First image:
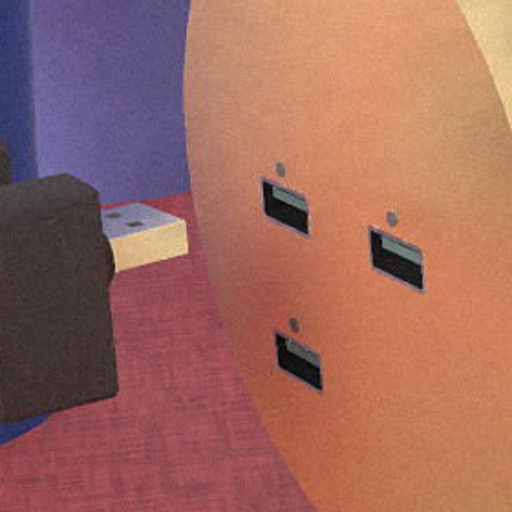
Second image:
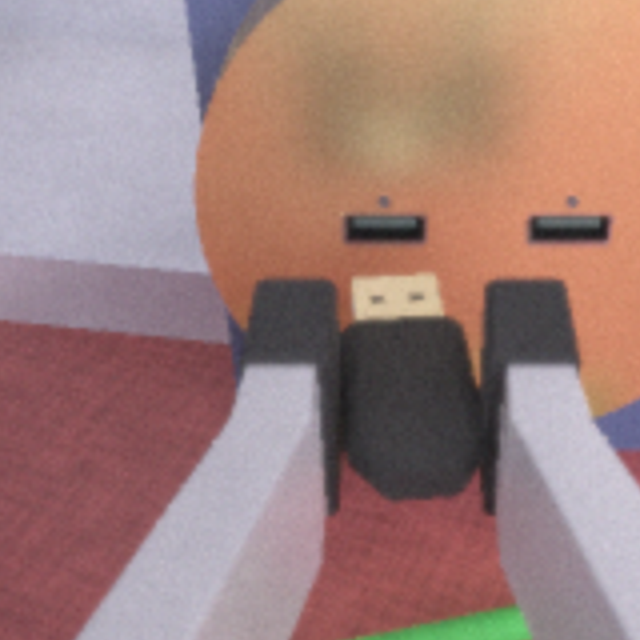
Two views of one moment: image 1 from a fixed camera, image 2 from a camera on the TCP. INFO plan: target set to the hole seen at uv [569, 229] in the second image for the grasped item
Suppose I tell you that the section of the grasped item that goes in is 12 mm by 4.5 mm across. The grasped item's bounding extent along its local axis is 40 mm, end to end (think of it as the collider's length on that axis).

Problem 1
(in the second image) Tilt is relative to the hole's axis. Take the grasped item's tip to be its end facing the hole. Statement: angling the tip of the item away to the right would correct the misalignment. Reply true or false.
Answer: true

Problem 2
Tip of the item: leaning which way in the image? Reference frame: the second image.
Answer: Left

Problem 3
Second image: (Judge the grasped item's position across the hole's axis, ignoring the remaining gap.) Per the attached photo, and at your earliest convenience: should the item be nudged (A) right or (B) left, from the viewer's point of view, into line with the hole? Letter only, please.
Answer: A

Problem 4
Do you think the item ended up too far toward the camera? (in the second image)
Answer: Yes
